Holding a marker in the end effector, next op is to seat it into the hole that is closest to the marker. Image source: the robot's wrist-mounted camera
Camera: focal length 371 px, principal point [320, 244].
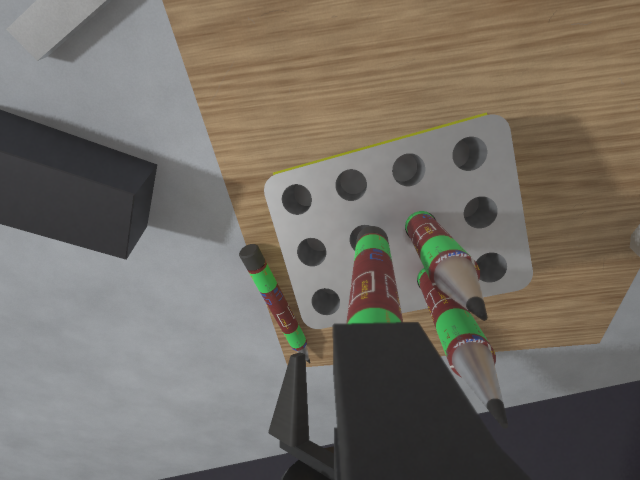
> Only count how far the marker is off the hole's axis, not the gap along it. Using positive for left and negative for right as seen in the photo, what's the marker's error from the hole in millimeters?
-3 mm
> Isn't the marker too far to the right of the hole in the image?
Yes
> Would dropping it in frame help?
Yes
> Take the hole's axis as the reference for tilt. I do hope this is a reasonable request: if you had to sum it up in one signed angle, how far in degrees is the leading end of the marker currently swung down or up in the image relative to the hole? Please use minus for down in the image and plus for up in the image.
+2°
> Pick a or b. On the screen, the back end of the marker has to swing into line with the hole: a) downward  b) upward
b
